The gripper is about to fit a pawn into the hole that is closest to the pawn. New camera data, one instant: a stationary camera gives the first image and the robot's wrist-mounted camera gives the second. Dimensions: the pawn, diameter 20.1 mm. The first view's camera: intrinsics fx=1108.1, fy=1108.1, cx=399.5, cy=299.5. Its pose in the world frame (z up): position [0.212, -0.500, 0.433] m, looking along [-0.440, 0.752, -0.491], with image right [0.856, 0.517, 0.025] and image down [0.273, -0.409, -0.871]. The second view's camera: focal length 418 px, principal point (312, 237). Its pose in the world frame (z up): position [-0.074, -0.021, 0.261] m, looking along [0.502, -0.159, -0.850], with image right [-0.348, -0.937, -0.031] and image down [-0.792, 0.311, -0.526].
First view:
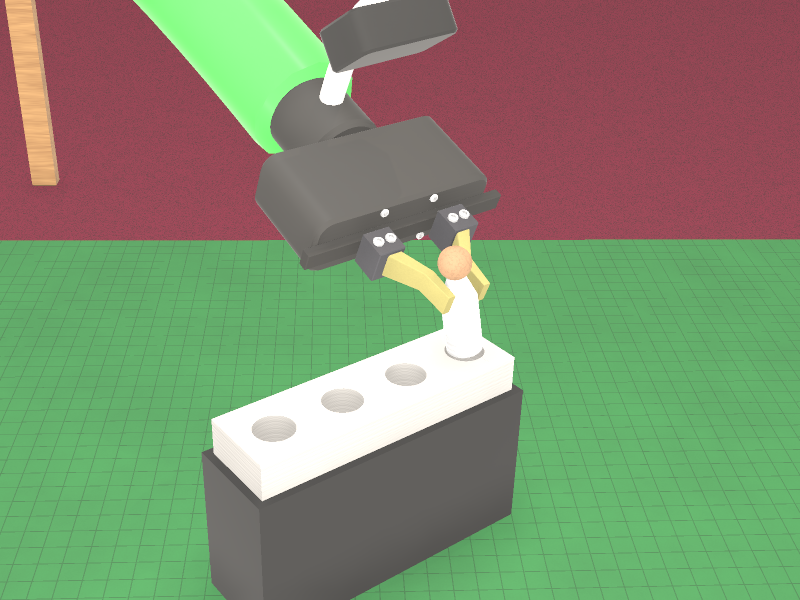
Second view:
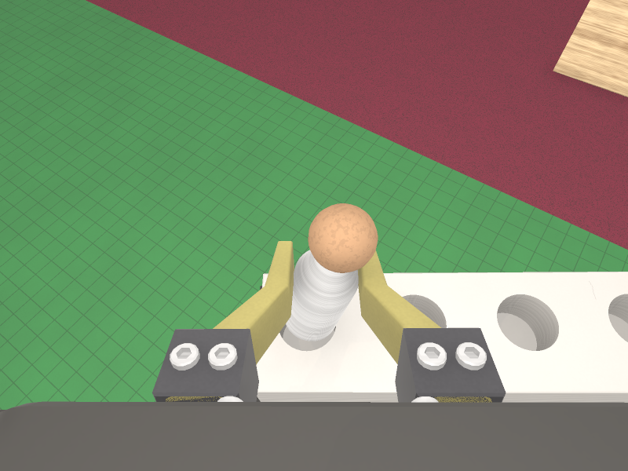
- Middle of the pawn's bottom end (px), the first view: (464, 347)
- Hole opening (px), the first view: (464, 350)
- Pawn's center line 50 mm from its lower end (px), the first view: (455, 272)
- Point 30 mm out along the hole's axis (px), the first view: (467, 303)
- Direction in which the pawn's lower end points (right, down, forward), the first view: [0.12, 0.80, 0.58]
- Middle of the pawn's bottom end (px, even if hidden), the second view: (310, 315)
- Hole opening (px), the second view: (307, 322)
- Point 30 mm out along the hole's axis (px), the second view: (303, 288)
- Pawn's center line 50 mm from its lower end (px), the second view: (338, 249)
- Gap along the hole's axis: 3.3 mm
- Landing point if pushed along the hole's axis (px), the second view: (310, 318)
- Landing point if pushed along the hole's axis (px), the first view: (464, 352)
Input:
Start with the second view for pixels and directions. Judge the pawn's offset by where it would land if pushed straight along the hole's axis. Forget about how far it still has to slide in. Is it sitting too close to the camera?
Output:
No
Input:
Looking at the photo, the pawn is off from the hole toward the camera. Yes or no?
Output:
No
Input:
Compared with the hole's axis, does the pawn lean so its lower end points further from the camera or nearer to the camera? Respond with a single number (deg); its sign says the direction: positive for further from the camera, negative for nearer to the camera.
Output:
2
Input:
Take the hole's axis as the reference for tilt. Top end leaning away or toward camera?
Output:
toward
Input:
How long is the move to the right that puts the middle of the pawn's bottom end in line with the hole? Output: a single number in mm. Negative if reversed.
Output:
-1.5
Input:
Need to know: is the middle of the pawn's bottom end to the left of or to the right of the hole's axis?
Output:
Right
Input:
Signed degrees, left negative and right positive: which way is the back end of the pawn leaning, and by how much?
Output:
+11°
